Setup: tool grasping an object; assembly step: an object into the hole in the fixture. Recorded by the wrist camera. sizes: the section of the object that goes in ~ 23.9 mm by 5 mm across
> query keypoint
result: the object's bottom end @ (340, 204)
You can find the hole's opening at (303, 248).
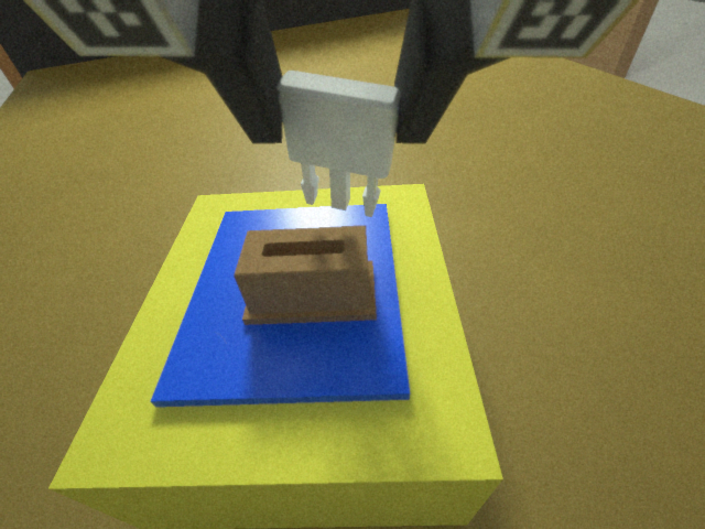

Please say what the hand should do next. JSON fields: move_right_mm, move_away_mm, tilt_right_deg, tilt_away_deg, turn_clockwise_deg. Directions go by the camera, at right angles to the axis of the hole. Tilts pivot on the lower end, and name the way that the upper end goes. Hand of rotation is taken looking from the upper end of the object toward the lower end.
{"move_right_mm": -13.4, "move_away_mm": -10.7, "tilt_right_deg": -2, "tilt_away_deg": 14, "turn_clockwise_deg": -15}

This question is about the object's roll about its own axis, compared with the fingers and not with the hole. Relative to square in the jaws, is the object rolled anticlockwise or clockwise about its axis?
Clockwise

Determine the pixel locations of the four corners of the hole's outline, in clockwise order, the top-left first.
(264, 243), (344, 239), (344, 253), (261, 256)

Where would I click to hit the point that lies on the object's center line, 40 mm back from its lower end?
(338, 87)

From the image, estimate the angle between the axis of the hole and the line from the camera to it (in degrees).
48°

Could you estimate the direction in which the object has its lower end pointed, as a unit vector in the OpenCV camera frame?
[-0.01, 0.55, 0.84]

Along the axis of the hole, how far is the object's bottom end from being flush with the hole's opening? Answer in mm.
6.4 mm

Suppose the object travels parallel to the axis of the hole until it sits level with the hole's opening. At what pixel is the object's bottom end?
(342, 220)
